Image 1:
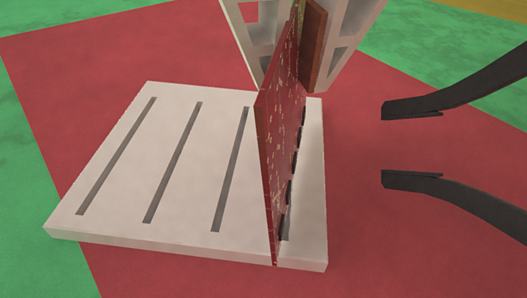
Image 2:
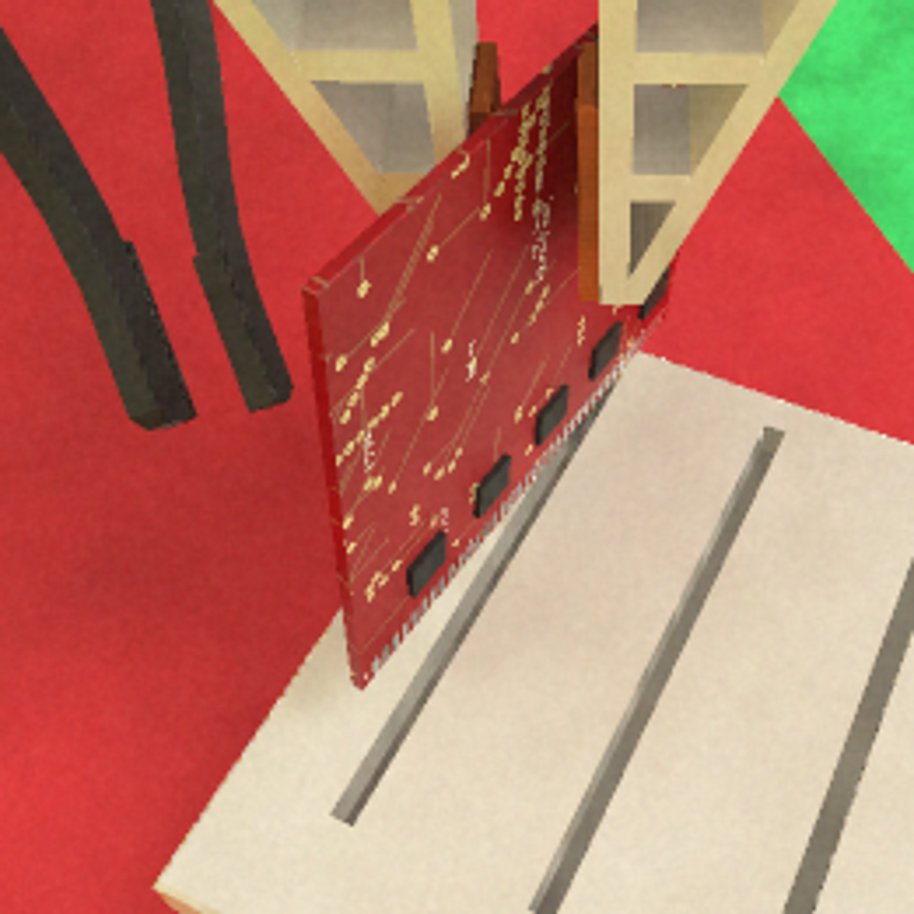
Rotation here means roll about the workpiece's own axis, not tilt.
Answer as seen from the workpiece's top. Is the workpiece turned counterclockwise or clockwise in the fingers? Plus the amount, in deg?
30° clockwise
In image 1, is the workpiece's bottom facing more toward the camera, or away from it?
Away
